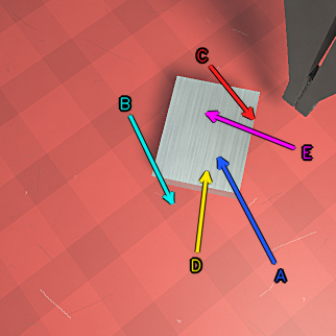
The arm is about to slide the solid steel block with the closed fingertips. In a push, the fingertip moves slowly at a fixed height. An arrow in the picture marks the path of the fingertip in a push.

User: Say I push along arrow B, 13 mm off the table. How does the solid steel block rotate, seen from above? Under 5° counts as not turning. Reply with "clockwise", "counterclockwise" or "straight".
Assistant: counterclockwise
